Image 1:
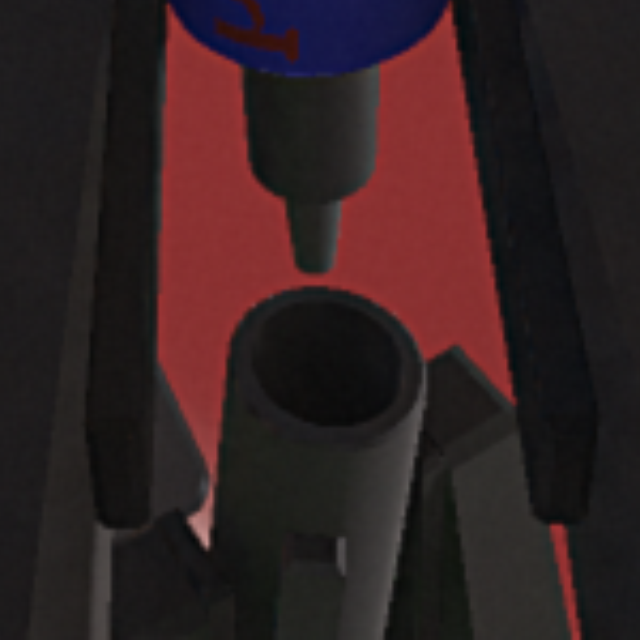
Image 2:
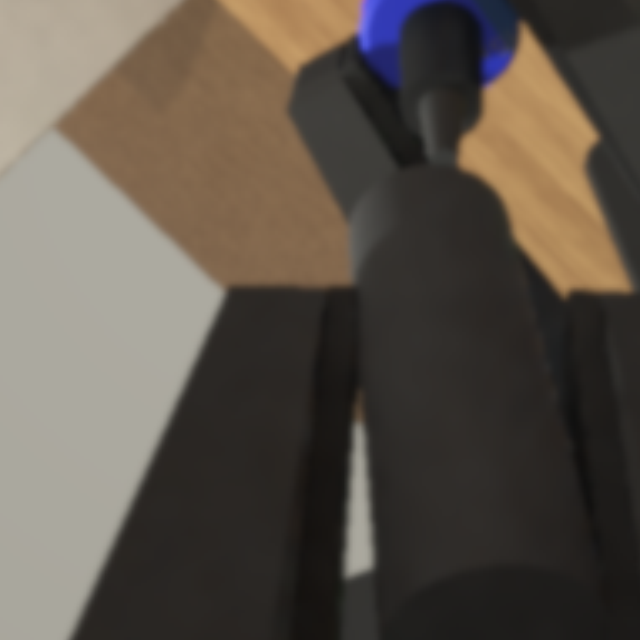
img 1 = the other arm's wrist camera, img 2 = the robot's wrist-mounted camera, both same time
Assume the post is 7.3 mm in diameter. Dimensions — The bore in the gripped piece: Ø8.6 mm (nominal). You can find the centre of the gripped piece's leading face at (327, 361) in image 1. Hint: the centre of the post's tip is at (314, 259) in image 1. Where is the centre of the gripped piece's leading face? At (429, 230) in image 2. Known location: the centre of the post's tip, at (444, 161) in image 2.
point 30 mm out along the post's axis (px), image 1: (322, 621)
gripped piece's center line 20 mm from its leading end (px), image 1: (296, 589)
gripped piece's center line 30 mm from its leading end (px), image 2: (486, 576)
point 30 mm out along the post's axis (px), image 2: (452, 473)
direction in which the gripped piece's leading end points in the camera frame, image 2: [-0.04, -0.50, 0.86]
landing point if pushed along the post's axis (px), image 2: (428, 153)
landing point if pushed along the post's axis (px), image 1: (325, 242)
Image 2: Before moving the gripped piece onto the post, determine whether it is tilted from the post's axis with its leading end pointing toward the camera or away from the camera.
away
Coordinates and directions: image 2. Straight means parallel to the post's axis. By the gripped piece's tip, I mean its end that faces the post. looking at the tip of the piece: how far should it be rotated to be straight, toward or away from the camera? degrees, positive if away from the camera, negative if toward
-4°
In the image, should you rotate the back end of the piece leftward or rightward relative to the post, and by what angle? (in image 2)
Leftward, 5°
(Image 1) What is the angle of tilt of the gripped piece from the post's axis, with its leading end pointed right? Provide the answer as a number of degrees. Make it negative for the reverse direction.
+6
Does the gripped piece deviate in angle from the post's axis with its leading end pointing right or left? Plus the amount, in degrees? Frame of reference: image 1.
right, 6°
